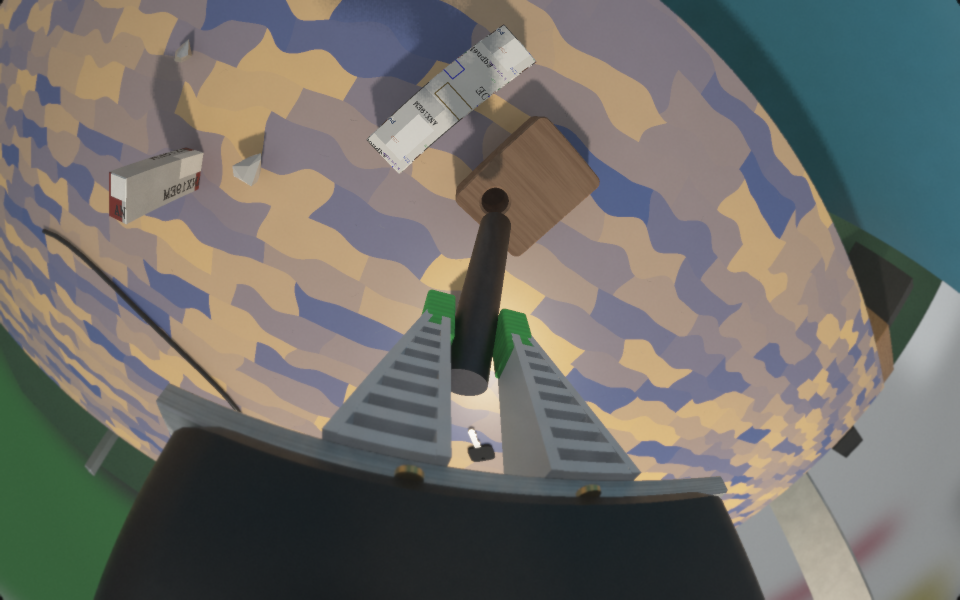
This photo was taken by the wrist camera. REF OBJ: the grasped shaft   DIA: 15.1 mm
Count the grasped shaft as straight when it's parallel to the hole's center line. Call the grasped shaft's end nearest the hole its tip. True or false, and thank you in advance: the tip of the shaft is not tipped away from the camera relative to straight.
True
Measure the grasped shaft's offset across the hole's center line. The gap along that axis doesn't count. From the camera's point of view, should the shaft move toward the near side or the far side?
Toward the near side.
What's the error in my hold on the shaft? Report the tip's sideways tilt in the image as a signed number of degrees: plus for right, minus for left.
14°
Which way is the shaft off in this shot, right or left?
It's off to the left.
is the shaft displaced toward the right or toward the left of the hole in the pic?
toward the left
